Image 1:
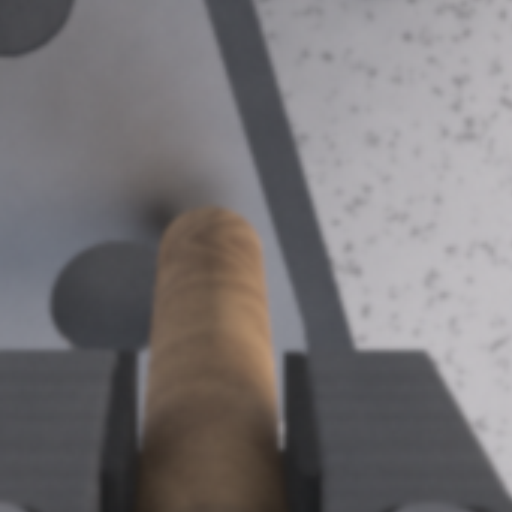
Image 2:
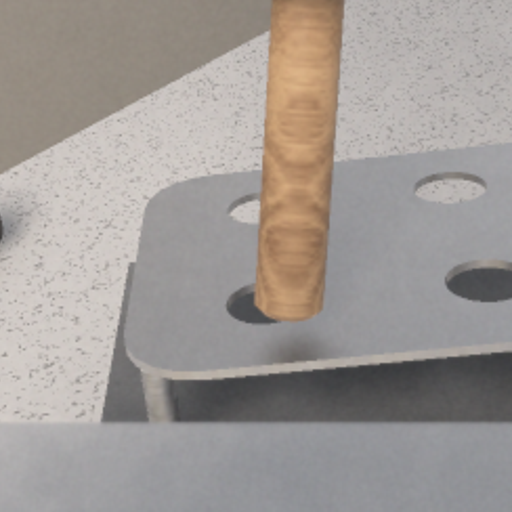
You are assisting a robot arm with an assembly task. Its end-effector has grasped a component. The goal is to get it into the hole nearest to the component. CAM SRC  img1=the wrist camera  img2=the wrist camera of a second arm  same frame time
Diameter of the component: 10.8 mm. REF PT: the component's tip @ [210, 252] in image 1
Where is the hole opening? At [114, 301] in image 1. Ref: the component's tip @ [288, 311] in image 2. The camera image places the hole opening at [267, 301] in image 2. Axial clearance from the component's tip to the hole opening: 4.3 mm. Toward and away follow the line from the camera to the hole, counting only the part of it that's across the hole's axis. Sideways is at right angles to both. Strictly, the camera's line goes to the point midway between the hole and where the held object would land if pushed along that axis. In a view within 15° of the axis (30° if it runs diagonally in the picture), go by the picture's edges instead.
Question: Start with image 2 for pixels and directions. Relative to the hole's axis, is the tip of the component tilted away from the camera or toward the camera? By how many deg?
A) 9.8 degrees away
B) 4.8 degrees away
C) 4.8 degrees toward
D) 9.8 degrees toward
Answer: D

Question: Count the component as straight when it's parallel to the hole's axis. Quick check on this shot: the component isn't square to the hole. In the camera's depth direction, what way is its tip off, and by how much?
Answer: Toward the camera, 9.8°

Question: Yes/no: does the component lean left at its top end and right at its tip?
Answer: no

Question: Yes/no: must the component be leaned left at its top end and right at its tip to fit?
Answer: yes

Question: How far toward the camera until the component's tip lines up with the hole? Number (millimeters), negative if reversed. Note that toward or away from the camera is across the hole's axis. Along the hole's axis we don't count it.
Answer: -11.1

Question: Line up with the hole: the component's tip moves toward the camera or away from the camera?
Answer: Away

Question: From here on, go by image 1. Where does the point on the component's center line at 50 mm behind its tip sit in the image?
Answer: [210, 439]

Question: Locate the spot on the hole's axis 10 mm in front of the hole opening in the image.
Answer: [130, 341]

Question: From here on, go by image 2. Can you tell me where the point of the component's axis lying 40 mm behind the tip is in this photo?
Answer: [304, 57]

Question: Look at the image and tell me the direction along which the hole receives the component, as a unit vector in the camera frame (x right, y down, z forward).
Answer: [0.13, 0.93, 0.36]

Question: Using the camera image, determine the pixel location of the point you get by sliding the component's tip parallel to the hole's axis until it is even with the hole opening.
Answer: [291, 335]

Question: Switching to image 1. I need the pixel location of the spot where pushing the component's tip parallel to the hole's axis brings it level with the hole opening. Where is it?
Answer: [202, 237]
